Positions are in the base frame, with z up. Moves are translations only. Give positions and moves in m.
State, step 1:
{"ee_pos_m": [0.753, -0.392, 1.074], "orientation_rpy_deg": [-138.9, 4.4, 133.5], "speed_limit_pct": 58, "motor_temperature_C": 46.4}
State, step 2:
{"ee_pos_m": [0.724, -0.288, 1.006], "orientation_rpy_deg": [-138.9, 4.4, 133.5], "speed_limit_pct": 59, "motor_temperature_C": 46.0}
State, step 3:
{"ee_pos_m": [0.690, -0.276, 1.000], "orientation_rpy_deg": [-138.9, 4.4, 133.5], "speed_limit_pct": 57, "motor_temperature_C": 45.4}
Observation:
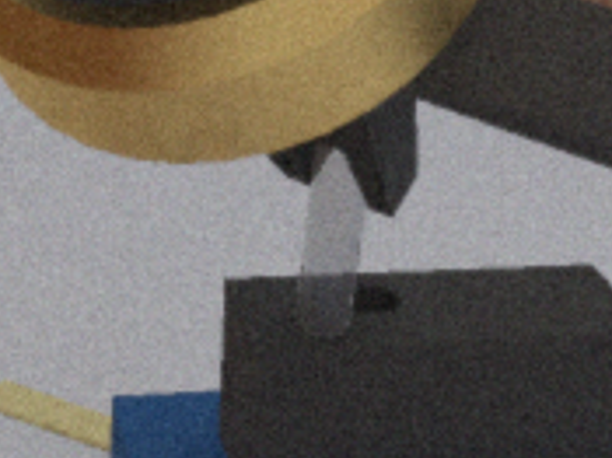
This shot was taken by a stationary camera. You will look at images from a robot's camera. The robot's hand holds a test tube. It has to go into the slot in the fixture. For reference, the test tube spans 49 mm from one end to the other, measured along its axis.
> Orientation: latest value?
[-138.9, 4.4, 133.5]
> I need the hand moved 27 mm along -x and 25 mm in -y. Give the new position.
[0.663, -0.301, 1.000]
